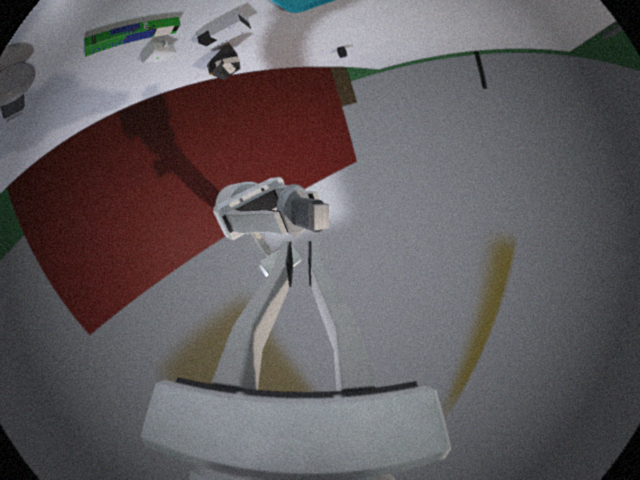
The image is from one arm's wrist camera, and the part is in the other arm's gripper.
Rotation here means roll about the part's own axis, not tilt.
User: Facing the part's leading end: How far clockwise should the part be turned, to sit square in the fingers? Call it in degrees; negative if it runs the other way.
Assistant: -21

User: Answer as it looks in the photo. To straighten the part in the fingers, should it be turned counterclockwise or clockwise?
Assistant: counterclockwise

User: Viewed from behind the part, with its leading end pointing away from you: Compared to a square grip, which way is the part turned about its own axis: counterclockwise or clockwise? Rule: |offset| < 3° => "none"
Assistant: counterclockwise
